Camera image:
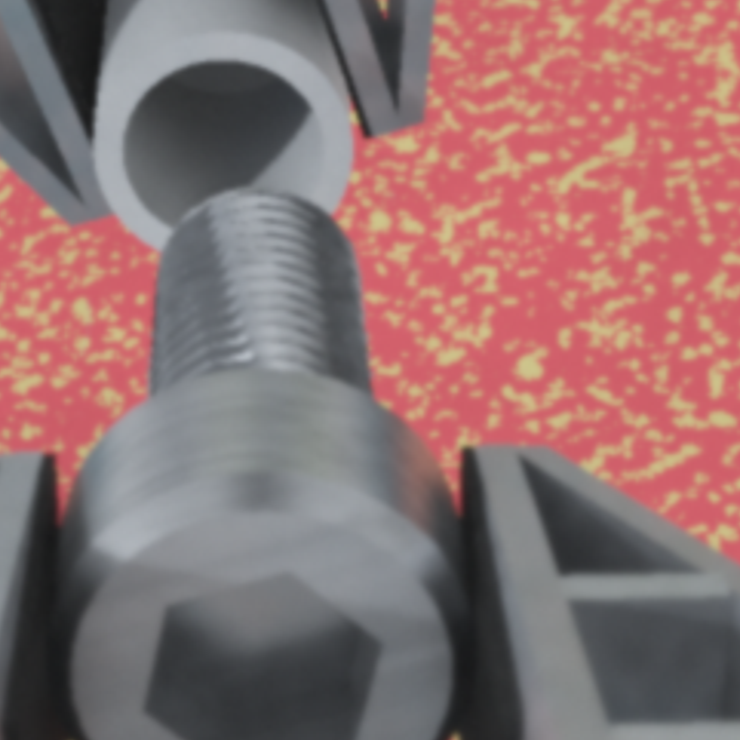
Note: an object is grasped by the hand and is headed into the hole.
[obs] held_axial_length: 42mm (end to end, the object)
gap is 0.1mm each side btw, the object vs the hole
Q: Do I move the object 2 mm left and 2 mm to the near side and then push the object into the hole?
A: No. Tilt the object's tail end 5.2 degrees to the far side, pivoting on its leading end. Then make that move, and guide it straight in.
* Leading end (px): (258, 279)
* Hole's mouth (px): (223, 152)
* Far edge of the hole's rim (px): (224, 242)
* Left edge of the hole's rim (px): (122, 153)
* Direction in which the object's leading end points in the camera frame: [-0.03, -0.48, 0.88]
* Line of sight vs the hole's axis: 26.2 degrees
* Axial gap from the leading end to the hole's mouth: 12 mm
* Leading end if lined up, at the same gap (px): (223, 249)
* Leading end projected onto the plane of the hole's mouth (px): (256, 182)
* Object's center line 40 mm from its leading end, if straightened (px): (266, 721)
